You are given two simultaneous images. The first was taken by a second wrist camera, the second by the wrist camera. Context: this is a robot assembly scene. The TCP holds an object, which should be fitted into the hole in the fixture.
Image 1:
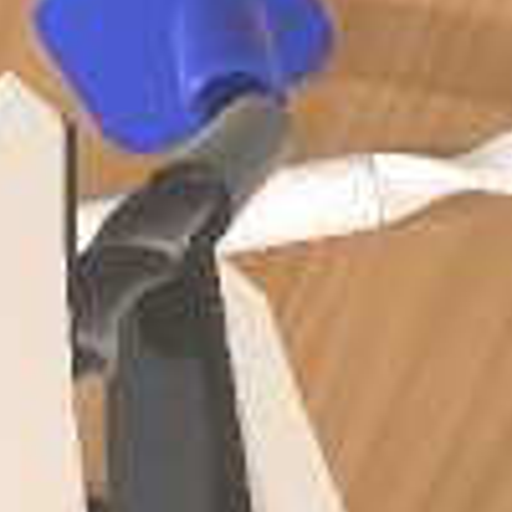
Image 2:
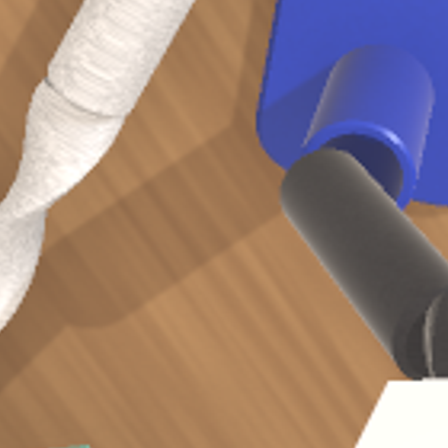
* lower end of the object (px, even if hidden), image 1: (259, 131)
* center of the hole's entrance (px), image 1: (236, 108)
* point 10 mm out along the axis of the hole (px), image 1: (244, 152)
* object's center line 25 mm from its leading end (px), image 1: (209, 183)
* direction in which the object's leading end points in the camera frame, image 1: [0.30, -0.09, 0.95]
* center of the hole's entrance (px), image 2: (356, 176)
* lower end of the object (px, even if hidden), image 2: (320, 187)
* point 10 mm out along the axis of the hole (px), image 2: (343, 220)
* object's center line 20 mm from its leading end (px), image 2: (386, 267)
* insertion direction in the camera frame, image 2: [-0.02, -0.39, 0.92]
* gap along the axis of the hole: 1.6 mm
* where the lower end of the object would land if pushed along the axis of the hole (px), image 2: (323, 180)
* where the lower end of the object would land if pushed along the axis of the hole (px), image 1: (257, 124)

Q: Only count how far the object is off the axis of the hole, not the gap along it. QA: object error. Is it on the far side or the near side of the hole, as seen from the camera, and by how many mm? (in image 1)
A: Far side, 2.6 mm

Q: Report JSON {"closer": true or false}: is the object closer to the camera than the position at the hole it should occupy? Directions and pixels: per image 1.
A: {"closer": false}

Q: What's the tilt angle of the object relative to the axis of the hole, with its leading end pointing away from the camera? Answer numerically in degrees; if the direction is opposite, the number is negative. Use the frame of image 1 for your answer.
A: 21

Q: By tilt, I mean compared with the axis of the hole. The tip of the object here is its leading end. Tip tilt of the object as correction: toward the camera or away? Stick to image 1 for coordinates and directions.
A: As correction, the tip should be tilted 21° toward the camera.

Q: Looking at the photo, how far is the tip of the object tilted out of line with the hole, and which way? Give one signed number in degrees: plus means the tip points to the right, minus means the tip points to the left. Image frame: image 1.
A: 14°

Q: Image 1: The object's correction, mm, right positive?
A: -2.1 mm

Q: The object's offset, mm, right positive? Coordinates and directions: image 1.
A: 2.1 mm
